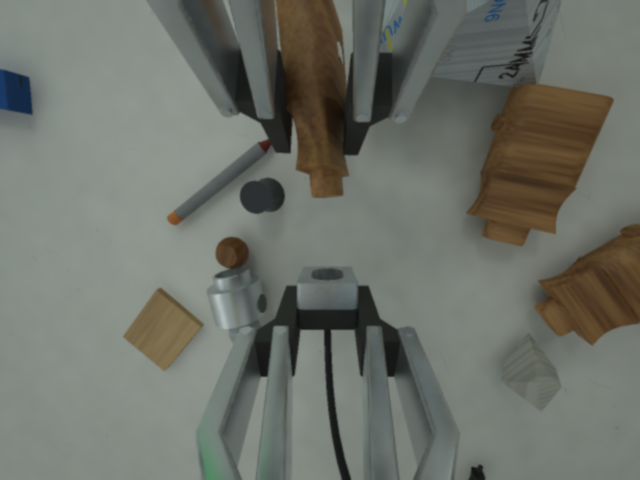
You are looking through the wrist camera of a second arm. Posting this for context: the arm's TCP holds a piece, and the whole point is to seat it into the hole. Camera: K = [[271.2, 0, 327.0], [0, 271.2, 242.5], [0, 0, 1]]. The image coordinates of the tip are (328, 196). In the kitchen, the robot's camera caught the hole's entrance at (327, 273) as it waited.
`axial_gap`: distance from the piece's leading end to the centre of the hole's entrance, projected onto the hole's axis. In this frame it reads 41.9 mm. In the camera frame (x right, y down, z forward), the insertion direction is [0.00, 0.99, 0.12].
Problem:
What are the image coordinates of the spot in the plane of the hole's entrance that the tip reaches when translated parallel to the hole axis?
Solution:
(328, 276)
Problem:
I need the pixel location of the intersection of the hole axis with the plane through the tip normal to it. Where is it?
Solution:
(327, 197)
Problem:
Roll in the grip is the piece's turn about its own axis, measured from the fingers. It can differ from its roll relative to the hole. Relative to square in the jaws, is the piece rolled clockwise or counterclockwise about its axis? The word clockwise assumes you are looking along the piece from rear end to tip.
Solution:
clockwise
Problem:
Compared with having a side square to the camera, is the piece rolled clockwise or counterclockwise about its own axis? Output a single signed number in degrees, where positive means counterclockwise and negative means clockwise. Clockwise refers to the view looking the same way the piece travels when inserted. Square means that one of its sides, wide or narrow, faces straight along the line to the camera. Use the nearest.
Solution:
-14
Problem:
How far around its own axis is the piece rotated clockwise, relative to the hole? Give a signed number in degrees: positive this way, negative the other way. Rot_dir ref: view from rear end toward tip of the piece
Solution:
14
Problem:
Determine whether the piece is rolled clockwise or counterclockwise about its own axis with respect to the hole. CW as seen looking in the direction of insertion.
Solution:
clockwise
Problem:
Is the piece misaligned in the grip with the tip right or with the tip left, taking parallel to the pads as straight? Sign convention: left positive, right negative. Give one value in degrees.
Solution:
-7
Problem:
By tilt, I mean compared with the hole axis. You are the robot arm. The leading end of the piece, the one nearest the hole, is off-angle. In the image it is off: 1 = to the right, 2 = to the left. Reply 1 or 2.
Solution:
1
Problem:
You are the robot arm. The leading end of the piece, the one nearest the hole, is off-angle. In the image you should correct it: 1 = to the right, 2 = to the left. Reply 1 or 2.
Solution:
2
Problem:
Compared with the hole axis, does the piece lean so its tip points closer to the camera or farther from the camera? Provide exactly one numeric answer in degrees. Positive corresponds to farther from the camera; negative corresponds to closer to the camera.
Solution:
0
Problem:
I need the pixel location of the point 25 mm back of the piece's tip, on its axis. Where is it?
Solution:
(323, 146)
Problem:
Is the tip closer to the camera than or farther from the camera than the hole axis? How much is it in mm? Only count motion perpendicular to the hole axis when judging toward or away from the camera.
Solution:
Can't tell exactly from this view: probably between 13 mm closer and 2 mm closer. A closer look or another angle would help.
